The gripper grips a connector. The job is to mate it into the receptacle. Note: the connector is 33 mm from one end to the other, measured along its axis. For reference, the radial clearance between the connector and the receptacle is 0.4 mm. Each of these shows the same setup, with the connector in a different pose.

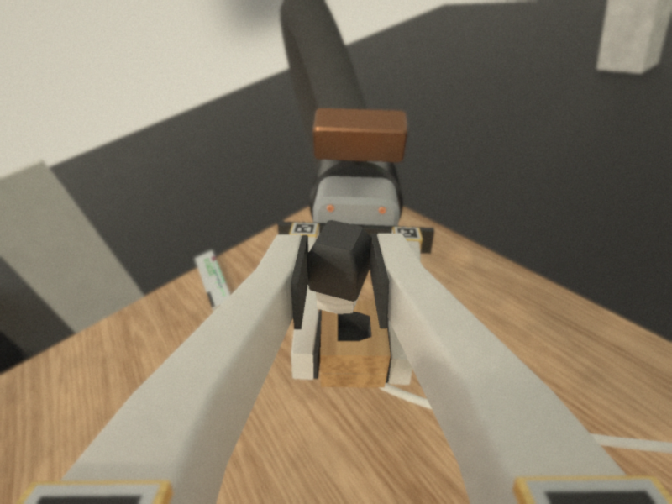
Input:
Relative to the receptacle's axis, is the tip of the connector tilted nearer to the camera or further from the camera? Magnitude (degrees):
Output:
Further, 2.4 degrees
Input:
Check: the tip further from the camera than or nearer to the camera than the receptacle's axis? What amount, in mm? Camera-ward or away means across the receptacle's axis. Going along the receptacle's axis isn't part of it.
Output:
Nearer, 0.7 mm
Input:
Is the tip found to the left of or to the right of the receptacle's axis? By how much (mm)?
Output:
Left, 6.2 mm
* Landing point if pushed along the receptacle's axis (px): (339, 326)

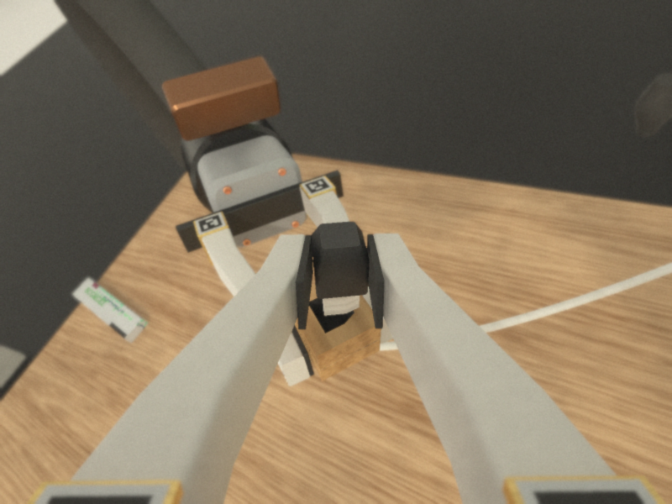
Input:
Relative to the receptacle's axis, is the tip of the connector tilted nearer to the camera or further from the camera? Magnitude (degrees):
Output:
Nearer, 6.8 degrees
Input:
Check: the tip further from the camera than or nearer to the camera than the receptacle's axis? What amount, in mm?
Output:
Further, 2.5 mm
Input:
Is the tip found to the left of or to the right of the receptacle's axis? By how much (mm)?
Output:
Right, 3.5 mm
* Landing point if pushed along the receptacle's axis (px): (340, 303)

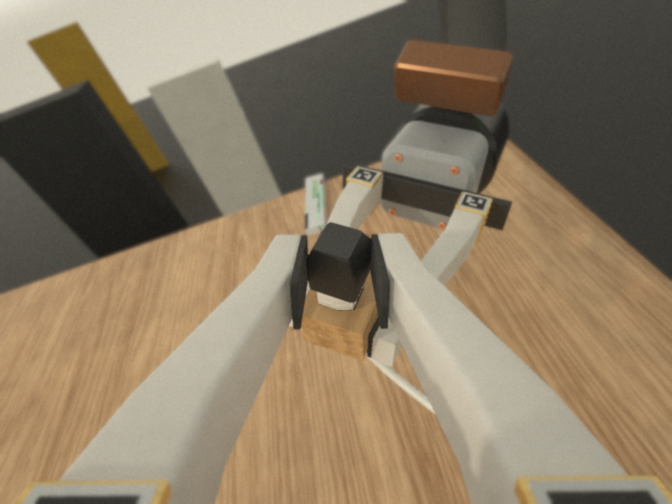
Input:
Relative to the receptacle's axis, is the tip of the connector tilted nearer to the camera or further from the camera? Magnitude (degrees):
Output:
Further, 0.8 degrees
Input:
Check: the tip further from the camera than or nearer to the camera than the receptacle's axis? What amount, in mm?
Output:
Nearer, 1.5 mm
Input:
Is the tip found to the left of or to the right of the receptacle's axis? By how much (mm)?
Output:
Left, 0.4 mm
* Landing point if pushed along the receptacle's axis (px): (342, 296)

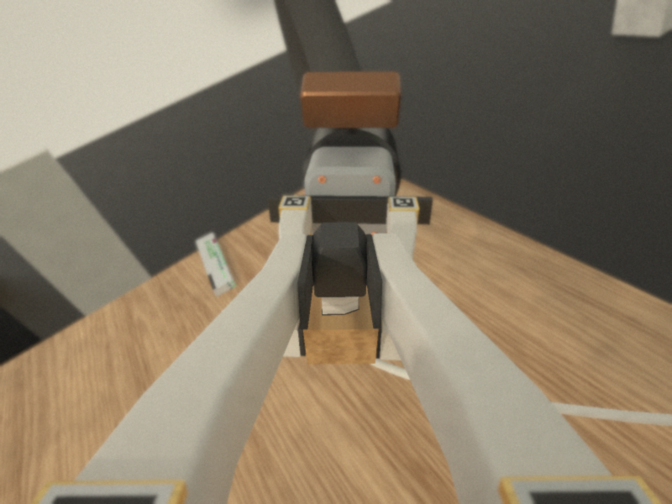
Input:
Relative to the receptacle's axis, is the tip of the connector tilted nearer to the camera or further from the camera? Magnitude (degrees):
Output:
Nearer, 0.1 degrees
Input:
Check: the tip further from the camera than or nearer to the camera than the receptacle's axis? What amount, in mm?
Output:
Nearer, 0.1 mm
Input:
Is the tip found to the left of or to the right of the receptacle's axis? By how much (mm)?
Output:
0.0 mm
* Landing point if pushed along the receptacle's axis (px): (340, 298)

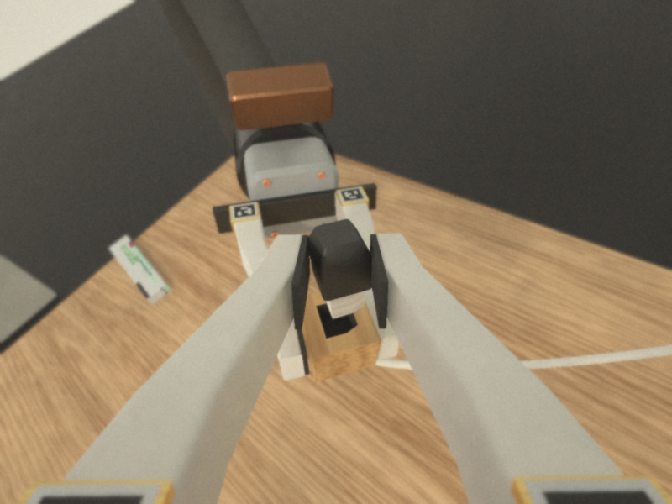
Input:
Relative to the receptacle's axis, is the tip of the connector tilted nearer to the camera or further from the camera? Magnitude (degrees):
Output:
Nearer, 9.2 degrees
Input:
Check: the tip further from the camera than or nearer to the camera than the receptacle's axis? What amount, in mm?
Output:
Further, 0.6 mm
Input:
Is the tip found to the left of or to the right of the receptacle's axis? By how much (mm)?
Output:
Right, 2.2 mm
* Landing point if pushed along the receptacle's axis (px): (342, 316)

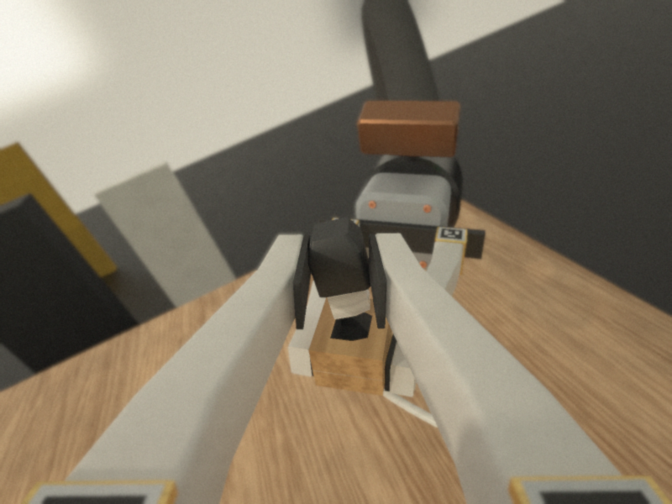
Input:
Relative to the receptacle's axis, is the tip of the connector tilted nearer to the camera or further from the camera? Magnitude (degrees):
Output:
Nearer, 9.1 degrees
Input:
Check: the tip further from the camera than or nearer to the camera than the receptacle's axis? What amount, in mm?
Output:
Further, 2.5 mm
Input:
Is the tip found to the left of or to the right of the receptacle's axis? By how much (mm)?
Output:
Right, 0.8 mm
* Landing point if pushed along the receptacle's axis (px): (353, 319)
